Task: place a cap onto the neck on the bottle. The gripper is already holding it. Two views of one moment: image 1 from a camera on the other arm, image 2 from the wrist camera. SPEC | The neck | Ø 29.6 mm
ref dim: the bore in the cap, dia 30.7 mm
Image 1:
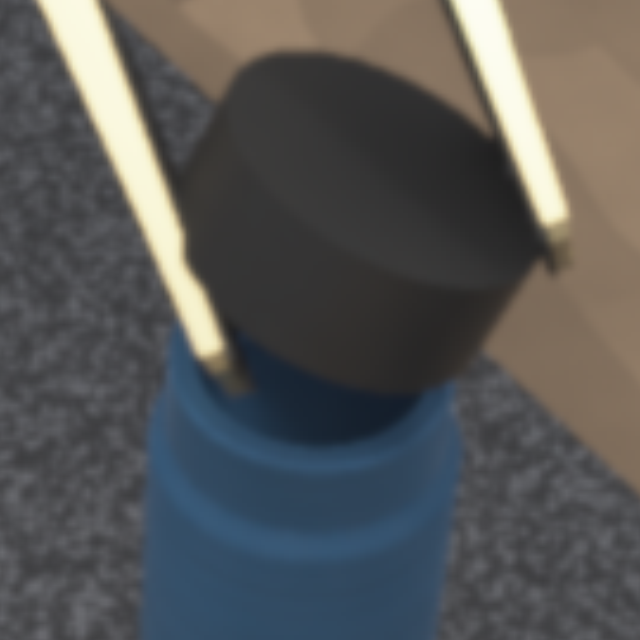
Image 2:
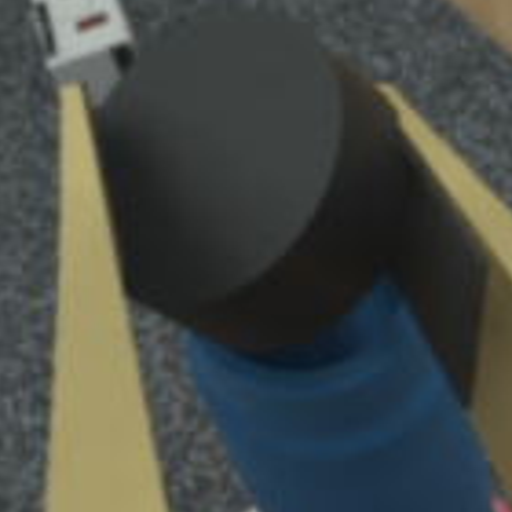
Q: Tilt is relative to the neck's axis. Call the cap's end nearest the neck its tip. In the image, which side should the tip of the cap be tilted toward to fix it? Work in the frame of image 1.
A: Right
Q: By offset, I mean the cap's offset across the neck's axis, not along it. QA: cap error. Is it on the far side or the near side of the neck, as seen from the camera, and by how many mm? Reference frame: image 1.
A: Near side, 1 mm
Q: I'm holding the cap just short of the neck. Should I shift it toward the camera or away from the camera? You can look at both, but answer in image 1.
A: I should shift it away from the camera.
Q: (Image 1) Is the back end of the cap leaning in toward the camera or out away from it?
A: away
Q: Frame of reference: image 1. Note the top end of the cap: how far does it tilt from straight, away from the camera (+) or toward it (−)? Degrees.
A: 11°
